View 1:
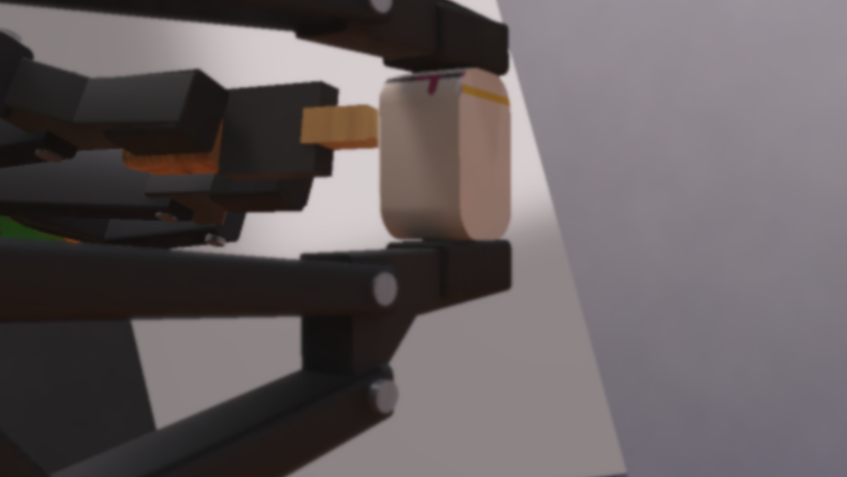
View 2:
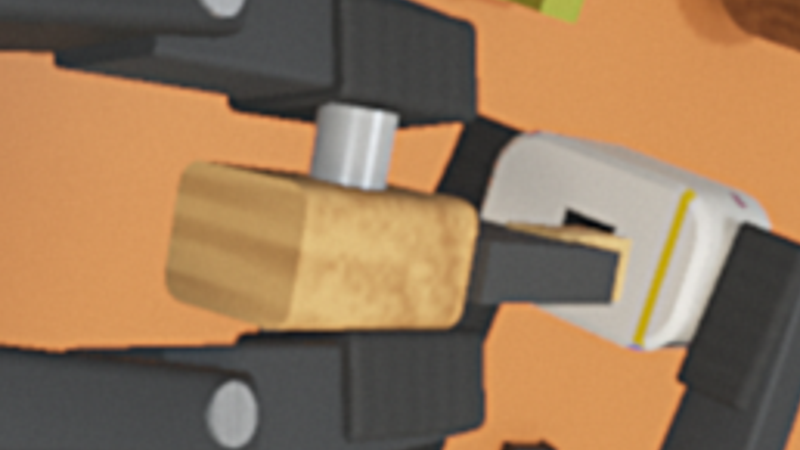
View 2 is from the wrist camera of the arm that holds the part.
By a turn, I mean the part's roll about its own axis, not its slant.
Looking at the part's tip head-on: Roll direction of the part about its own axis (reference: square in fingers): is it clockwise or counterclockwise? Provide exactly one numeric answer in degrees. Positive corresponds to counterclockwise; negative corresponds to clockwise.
14

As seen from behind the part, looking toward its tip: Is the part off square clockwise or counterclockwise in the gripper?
Clockwise

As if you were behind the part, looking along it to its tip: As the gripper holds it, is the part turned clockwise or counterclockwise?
Clockwise

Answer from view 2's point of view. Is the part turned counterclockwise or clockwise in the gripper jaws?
Clockwise

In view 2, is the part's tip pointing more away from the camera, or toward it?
Away
